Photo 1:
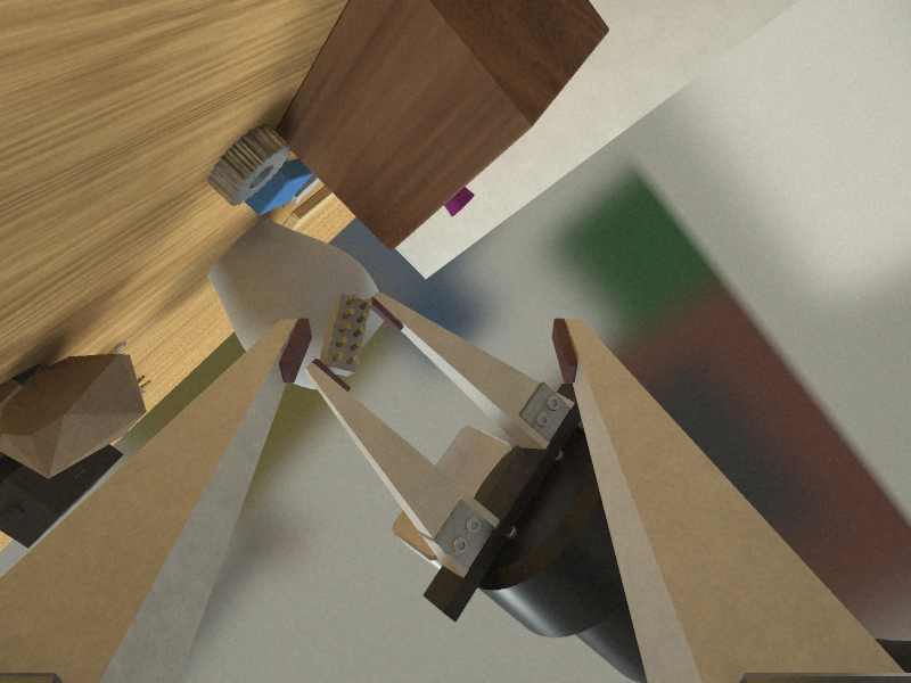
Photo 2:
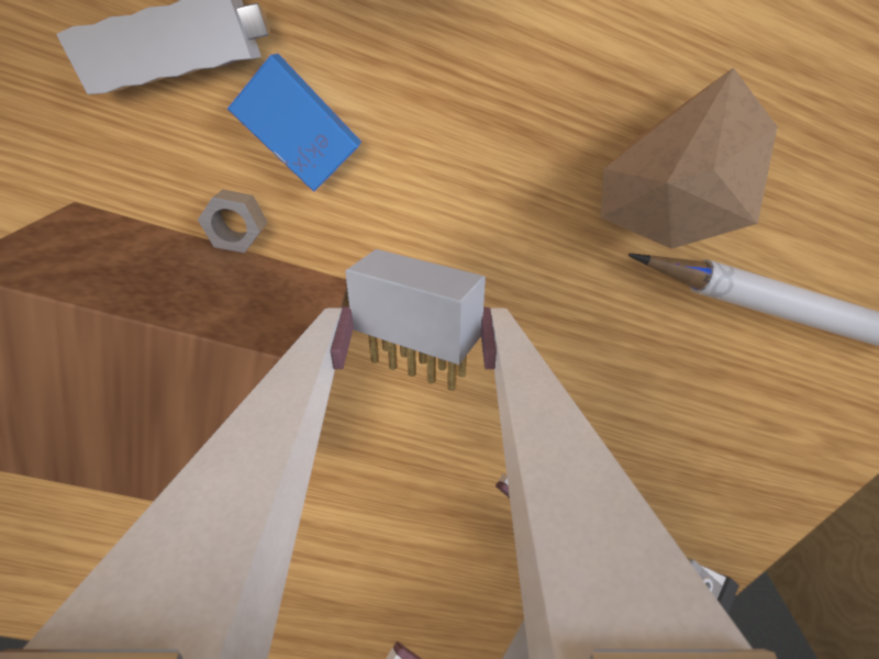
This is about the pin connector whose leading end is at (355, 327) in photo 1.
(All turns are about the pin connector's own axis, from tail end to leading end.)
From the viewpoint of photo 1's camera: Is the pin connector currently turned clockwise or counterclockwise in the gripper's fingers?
counterclockwise

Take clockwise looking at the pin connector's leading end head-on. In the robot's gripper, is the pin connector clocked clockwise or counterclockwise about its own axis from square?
counterclockwise

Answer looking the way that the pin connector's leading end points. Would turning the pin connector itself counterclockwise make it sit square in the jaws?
yes

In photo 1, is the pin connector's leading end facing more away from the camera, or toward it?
toward

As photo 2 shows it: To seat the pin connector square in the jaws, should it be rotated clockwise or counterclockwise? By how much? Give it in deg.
counterclockwise, 27.9 deg
